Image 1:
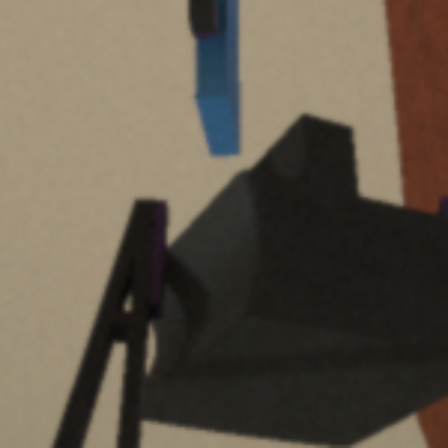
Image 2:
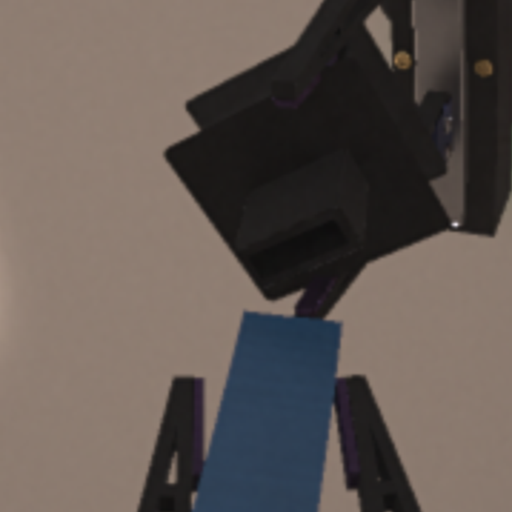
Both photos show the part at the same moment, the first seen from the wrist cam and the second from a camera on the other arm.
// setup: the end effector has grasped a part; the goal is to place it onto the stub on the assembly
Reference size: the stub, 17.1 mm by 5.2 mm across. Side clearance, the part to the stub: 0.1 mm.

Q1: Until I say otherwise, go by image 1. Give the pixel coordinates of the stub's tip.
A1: [218, 127]

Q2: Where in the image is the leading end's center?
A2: [295, 153]

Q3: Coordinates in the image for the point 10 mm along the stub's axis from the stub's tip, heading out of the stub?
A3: [218, 179]

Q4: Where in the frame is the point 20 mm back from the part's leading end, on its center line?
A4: [300, 265]

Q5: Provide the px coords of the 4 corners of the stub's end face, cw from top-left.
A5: [194, 98], [227, 95], [240, 155], [210, 157]

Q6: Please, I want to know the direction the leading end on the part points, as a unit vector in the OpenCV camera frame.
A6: [0.03, -0.74, 0.67]

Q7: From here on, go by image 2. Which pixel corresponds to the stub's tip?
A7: [292, 327]

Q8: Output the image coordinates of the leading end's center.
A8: [297, 250]

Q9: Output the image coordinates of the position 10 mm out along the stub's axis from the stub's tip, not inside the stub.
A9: [298, 293]

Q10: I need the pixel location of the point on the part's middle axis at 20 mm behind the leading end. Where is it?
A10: [308, 189]

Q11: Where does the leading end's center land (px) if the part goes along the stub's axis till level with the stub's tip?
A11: [293, 270]

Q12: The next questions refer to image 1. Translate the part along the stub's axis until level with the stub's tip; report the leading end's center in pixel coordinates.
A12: [293, 123]

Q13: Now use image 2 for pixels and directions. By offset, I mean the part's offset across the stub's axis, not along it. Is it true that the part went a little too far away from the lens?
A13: No

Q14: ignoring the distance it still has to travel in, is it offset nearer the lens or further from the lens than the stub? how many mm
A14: nearer the lens, 12.2 mm

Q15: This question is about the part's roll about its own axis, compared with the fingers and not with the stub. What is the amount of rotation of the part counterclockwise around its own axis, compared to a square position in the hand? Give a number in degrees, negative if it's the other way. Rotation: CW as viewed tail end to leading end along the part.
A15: -26

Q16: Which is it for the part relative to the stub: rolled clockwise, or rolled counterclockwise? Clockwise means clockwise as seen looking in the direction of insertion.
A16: Clockwise

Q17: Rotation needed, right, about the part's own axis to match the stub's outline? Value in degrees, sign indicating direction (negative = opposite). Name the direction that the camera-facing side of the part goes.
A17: 34
